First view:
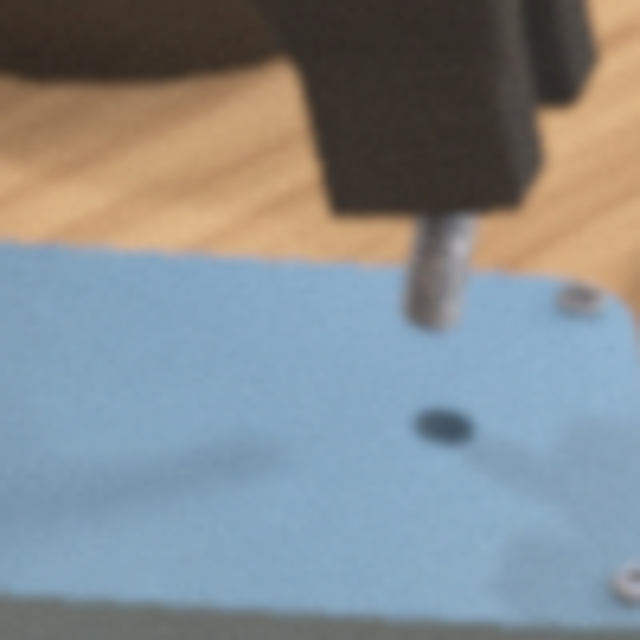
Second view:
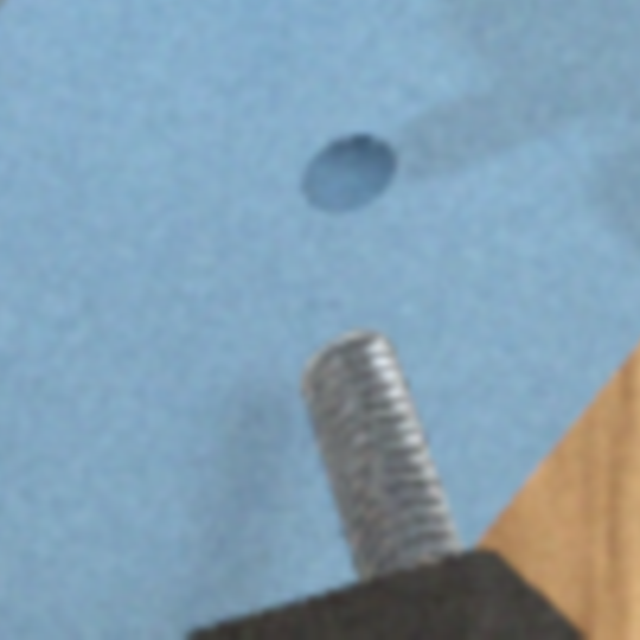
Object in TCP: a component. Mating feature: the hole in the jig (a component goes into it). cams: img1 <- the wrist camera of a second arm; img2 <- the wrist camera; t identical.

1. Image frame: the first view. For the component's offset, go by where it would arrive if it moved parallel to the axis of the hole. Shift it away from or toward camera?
Toward
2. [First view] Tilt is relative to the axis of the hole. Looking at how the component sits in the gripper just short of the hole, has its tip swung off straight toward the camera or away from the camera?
Its tip has swung 4° away from the camera.
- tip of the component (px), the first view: (429, 314)
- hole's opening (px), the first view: (444, 427)
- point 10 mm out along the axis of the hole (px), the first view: (458, 340)
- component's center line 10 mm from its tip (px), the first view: (444, 229)
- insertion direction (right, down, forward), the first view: [-0.06, 0.86, 0.51]
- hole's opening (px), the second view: (349, 174)
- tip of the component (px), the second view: (346, 364)
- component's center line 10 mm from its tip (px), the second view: (399, 529)
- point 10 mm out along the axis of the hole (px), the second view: (386, 308)
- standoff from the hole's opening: 11.8 mm
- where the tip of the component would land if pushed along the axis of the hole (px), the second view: (306, 202)
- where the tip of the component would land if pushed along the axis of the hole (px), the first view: (412, 416)
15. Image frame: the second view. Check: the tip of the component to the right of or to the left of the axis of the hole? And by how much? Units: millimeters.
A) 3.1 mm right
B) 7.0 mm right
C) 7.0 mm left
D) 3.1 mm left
D
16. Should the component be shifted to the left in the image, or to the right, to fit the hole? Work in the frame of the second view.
It should be shifted to the right.
